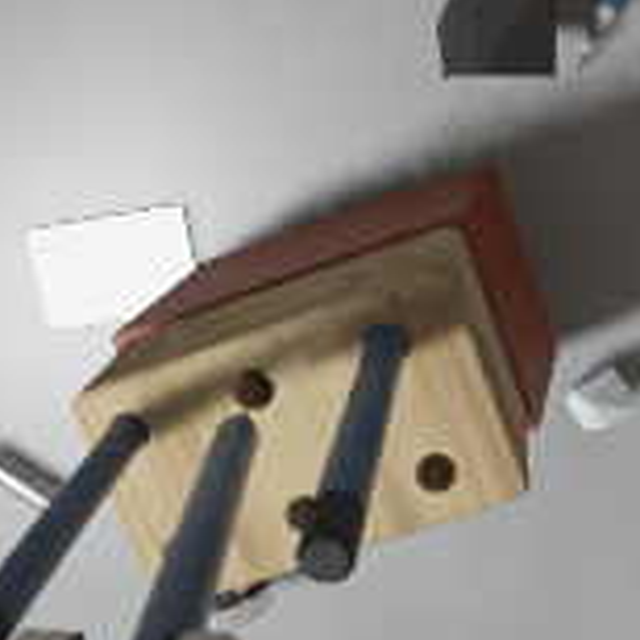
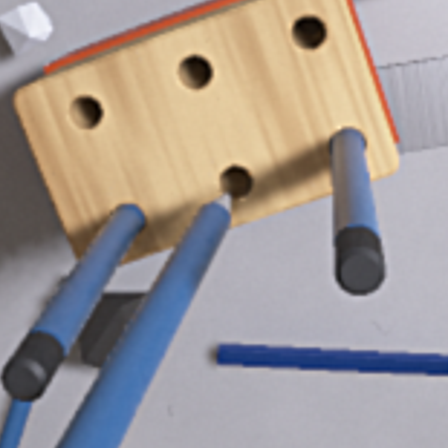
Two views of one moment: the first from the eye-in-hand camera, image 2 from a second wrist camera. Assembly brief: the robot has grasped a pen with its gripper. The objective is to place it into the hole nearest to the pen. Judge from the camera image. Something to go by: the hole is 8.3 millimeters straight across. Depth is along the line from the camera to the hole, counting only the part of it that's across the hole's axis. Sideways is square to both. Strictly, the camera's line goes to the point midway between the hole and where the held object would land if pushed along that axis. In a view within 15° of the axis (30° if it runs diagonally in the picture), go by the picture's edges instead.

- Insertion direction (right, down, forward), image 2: [-0.03, -0.29, 0.96]
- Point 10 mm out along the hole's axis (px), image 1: (244, 406)
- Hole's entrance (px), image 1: (254, 389)
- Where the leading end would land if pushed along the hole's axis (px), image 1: (257, 392)
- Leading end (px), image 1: (246, 411)
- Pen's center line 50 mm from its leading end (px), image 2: (178, 281)
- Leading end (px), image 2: (228, 192)
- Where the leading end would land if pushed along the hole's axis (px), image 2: (232, 180)
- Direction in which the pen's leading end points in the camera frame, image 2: [0.07, -0.37, 0.93]
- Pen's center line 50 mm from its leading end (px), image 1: (218, 492)

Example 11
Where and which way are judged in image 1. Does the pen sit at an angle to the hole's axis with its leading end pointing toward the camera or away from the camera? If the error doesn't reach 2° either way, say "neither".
Away

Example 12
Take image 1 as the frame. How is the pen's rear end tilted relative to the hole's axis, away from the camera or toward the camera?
Toward
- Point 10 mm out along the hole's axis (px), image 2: (231, 193)
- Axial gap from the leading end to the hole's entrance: 11.6 mm
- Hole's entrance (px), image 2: (235, 182)
